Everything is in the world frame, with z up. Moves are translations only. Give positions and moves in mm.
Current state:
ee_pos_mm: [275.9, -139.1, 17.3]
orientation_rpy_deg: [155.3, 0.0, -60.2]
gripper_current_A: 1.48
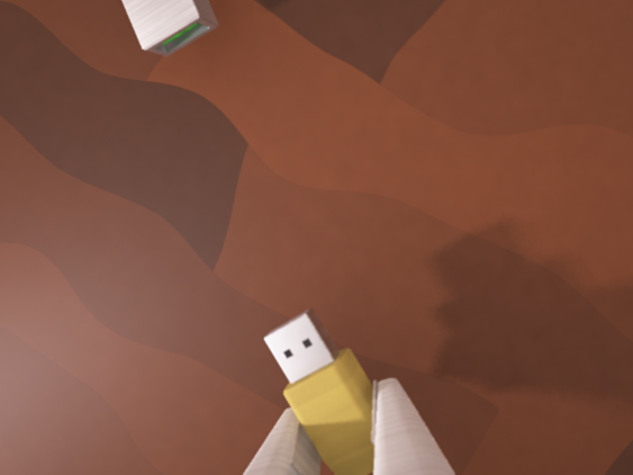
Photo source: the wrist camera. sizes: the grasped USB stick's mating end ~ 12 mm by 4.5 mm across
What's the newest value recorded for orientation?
[155.3, 0.0, -60.2]
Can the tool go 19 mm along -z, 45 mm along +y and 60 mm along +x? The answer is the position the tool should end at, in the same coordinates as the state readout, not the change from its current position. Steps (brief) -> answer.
Now at [275.9, -139.1, 17.3]
Move by [60.0, 45.0, -19.0]
x: 275.9 + 60.0 = 335.9
y: -139.1 + 45.0 = -94.1
z: 17.3 - 19.0 = -1.7
Final answer: [335.9, -94.1, -1.7]
